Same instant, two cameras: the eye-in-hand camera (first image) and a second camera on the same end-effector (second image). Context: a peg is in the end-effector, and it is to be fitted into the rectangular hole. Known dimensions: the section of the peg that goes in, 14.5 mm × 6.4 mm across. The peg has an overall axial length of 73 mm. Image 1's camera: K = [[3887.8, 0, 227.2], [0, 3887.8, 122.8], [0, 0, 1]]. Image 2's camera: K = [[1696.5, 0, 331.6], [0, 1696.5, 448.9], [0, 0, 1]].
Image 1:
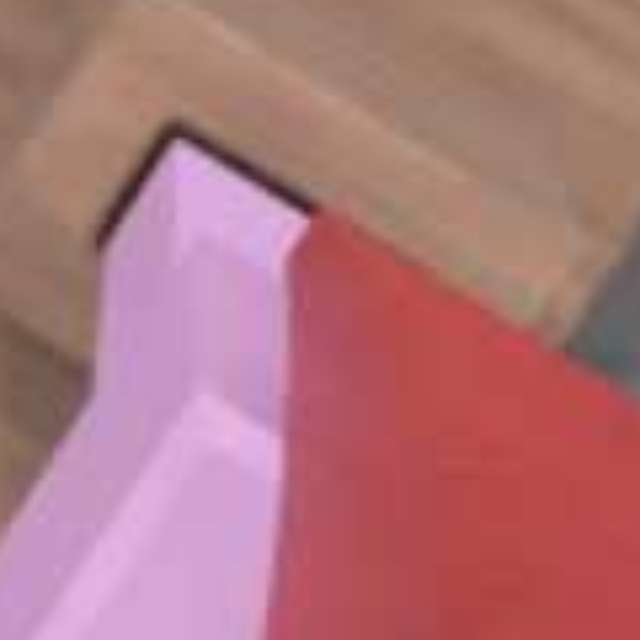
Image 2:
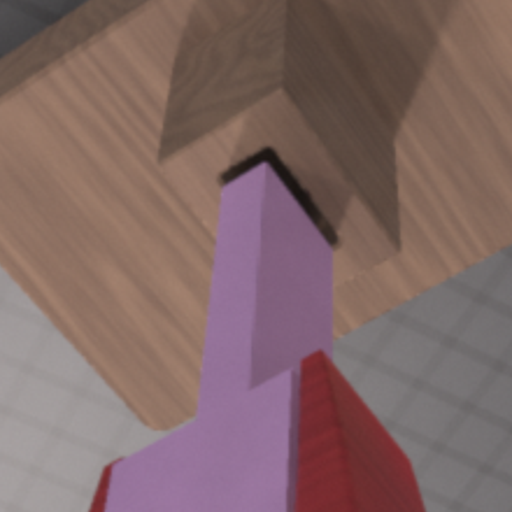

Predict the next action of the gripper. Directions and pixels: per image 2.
It's lined up and straight, so guide it straight in.
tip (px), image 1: [267, 271]
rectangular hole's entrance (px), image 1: [263, 267]
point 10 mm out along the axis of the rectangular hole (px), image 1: [265, 317]
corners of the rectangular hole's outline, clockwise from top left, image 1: [169, 122], [438, 287], [356, 411], [89, 248]
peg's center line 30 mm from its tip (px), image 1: [279, 444]
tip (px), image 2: [278, 220]
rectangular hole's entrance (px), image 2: [281, 210]
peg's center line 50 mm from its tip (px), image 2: [263, 479]
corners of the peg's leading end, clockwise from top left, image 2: [221, 188], [266, 161], [333, 251], [289, 276]
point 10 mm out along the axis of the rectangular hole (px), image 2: [278, 253]
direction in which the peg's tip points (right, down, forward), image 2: [0.00, -0.61, 0.80]
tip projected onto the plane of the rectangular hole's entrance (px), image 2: [278, 212]
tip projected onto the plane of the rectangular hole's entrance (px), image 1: [267, 261]
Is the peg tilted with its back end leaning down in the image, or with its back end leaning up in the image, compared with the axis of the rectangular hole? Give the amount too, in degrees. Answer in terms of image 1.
down, 0.2 degrees
